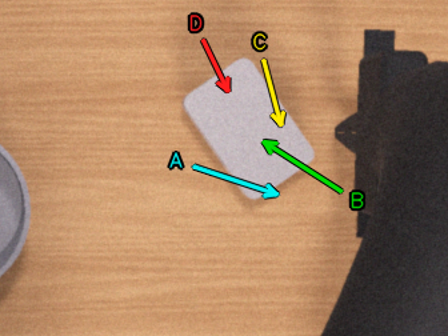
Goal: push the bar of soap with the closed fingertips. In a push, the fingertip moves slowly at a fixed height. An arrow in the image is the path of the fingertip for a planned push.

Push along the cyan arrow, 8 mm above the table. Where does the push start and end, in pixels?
From (194, 166) to (276, 194)

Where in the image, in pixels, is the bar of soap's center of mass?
(246, 128)

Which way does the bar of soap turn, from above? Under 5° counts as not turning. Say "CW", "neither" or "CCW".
CCW
